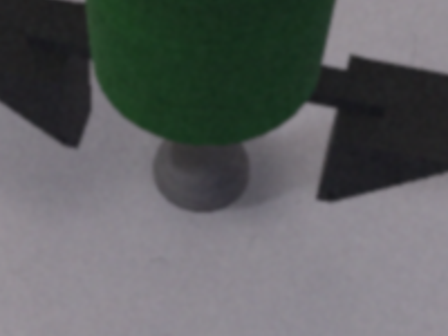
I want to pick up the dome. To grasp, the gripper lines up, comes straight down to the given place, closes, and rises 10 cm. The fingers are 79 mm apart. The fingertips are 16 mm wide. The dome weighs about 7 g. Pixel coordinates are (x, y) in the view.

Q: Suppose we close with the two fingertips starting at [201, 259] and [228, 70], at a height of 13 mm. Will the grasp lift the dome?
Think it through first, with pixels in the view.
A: Way in: clear.
The fingers overlap it by 5 mm from their tips.
They meet a corner or a slope.
That's too steep for friction to hold.
Answer: No
